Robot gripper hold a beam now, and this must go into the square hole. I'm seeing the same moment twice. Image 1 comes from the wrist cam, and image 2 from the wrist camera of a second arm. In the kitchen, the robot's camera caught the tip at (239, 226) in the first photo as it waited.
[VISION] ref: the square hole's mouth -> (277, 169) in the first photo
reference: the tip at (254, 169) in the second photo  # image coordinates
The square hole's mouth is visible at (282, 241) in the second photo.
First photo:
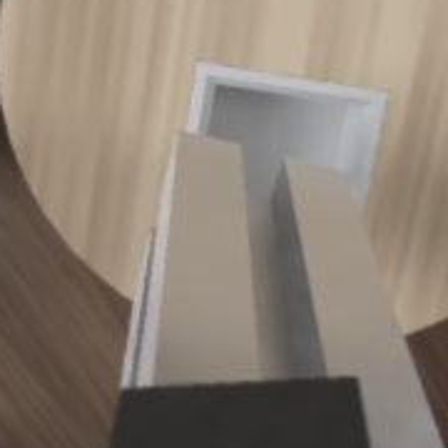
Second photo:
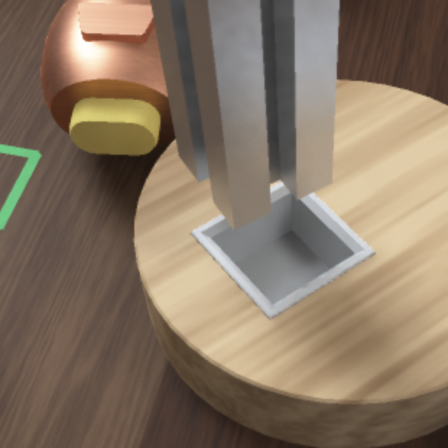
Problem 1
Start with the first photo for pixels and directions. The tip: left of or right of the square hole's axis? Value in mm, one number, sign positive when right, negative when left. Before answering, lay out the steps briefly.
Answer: Tip at (239, 226), square hole at (277, 169)
Gap along the axis ≈ 24.9 mm
Pushed straight in, it lands at (236, 178)
Its miss has a component of 41.3 px left
Scale that way ≈ 4.91 px/mm
Offset = 41.3 / 4.91 = 8.4 mm
=> -8.4
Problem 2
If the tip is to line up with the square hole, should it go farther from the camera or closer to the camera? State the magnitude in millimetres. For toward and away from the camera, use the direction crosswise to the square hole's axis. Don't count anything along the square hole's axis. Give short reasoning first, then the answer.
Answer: The first photo: tip at (239, 226), square hole at (277, 169)
The second photo: tip at (254, 169), square hole at (282, 241)
Let g be the gap along the axis, d the offset away from the first photo's camera, and s the offset to the right in the first photo
s ≈ -8.4 mm
In the first photo it looks 8.9 mm out along the axis: 0.34 g + 0.94 d + 0.06 s = 8.9
In the second photo it looks 19.1 mm out along the axis: 0.64 g - 0.62 d - 0.46 s = 19.1
Solving: g = 24.8 mm, d = 1.0 mm
=> 1.0 mm closer
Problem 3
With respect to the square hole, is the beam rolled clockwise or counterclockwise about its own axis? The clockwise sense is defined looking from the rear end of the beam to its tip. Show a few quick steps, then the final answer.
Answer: Across its tip, its midline runs from (157, 206) to (319, 245)
Matched to the square hole, that would run from (155, 214) to (321, 238)
So it's rolled about 6° clockwise
=> clockwise
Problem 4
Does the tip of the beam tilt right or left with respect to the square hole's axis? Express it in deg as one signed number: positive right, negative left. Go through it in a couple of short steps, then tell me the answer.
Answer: Tip at (239, 226)
30 mm back along its center line: (244, 311)
If it were straight, that would be at (243, 305)
The difference has a component of 0.3 px right
At about 6.74 px/mm, that's 0.3 / 6.74 = 0.0 mm
Its rear end leans asin(0.0 / 30) = 0° that way
=> 0
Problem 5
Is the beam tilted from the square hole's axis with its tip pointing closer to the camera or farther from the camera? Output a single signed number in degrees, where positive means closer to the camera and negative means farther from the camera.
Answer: 2
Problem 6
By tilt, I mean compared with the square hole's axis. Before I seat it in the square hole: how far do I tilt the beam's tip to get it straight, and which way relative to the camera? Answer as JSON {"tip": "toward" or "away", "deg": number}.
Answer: {"tip": "away", "deg": 2}
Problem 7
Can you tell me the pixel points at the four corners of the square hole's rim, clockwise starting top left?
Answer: (215, 85), (365, 109), (335, 247), (192, 226)
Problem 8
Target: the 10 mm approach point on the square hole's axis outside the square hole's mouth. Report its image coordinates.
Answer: (280, 186)
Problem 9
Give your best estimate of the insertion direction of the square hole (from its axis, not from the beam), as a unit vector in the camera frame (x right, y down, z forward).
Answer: [-0.03, -0.29, 0.96]
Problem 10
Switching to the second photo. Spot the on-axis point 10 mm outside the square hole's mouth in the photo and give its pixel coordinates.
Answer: (282, 218)
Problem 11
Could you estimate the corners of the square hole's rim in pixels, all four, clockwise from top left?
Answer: (209, 233), (292, 187), (355, 249), (272, 300)
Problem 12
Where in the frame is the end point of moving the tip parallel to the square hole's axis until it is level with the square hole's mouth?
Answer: (257, 230)
